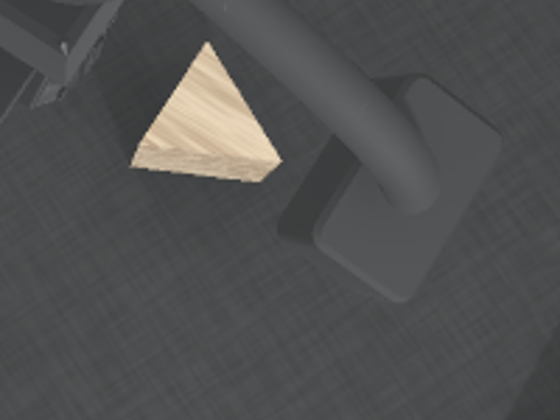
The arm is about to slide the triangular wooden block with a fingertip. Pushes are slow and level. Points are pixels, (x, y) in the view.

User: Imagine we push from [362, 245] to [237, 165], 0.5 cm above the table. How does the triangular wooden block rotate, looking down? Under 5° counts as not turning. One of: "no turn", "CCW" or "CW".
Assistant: no turn
